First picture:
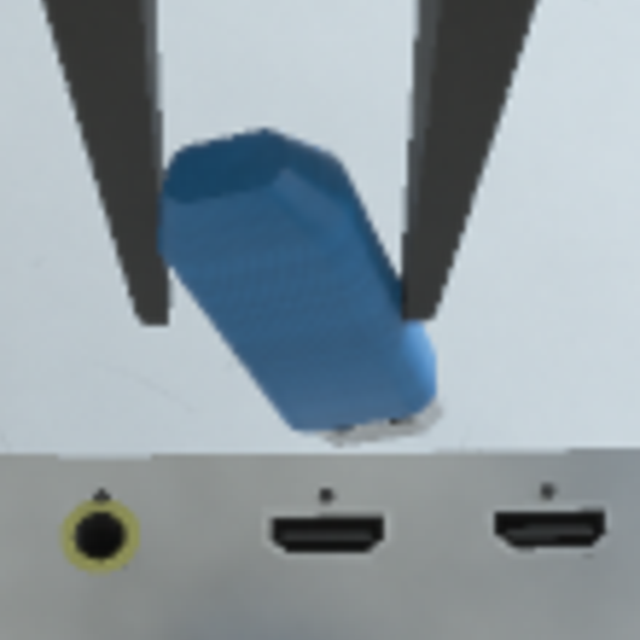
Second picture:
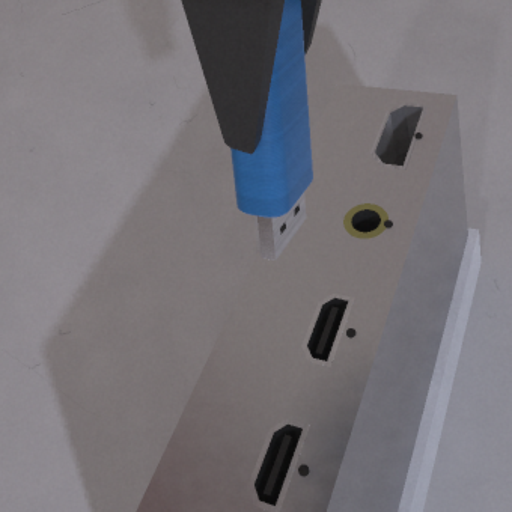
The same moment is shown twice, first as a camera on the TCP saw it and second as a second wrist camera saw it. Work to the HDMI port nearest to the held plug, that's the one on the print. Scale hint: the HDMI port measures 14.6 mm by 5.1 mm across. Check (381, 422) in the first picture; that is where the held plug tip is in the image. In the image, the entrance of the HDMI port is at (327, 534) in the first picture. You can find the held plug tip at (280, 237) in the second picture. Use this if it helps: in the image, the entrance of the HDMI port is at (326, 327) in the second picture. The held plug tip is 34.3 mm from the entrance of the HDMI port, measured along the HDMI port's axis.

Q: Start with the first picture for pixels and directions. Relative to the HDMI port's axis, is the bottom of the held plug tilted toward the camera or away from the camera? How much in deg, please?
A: away, 3 deg

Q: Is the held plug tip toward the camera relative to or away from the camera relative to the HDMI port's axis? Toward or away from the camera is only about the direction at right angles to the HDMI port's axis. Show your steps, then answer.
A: The first picture: bottom at (381, 422), HDMI port at (327, 534)
The second picture: bottom at (280, 237), HDMI port at (326, 327)
Let g be the gap along the axis, d the offset away from the first picture's camera, and s the offset to the right in the first picture
s ≈ 4.5 mm
In the first picture it looks 12.4 mm out along the axis: 0.39 g + 0.92 d - 0.03 s = 12.4
In the second picture it looks 16.8 mm out along the axis: 0.56 g - 0.55 d - 0.62 s = 16.8
Solving: g = 34.1 mm, d = -0.9 mm
Answer: toward

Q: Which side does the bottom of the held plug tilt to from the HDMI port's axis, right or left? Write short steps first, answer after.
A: Bottom at (381, 422)
30 mm back along its center line: (295, 280)
If it were straight, that would be at (404, 268)
The difference has a component of 107.2 px left
At about 11.23 px/mm, that's 107.2 / 11.23 = 9.5 mm
Its rear end leans asin(9.5 / 30) = 18° that way, so its bottom points right
Answer: right

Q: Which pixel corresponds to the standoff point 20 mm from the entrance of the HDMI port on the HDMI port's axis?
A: (334, 467)

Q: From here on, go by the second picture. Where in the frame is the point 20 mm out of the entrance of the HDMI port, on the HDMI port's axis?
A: (309, 268)

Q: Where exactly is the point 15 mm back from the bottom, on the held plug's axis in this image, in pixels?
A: (273, 163)

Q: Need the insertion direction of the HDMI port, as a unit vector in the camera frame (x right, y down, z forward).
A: [0.22, 0.76, 0.61]

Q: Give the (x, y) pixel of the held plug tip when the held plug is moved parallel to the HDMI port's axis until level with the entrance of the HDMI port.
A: (313, 344)

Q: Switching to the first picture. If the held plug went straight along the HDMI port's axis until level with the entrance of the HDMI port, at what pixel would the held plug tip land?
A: (361, 544)

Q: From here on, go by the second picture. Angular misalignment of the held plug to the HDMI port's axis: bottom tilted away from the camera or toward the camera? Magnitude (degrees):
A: toward, 16 deg
